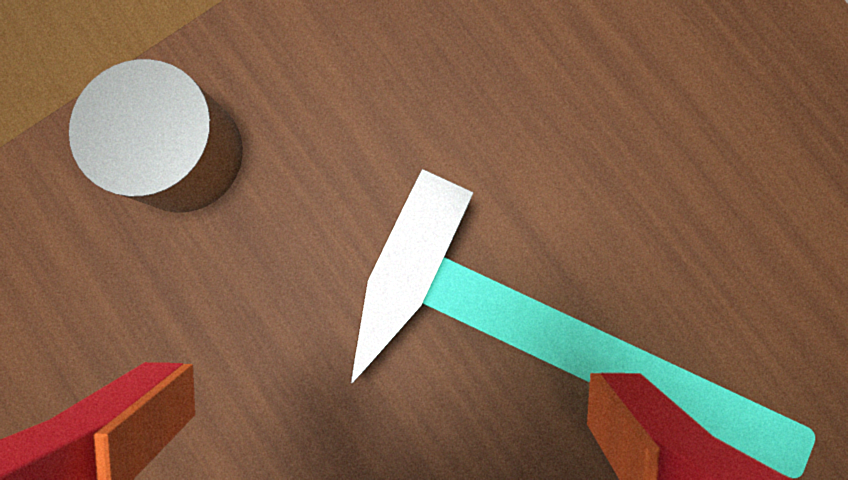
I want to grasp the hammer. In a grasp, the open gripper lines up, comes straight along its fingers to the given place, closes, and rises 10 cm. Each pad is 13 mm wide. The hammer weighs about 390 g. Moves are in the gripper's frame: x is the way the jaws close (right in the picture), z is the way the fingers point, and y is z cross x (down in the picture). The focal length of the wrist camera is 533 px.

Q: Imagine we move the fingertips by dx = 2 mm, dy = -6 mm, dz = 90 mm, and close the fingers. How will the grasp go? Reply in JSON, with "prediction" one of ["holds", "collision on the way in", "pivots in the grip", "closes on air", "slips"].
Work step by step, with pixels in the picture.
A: Open fingertips: (298, 283) and (531, 287)
Their height above the table: 35 mm
Way in: clear.
Between the pads: nothing. They close 9 mm short of it.
Answer: {"prediction": "closes on air"}

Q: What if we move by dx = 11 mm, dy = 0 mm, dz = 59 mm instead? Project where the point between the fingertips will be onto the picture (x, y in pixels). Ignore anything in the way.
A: (436, 323)

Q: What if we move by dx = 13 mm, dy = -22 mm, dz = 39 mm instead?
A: (442, 272)

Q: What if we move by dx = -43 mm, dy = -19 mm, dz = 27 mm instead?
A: (248, 286)

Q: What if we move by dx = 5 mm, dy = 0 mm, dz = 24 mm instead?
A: (414, 358)
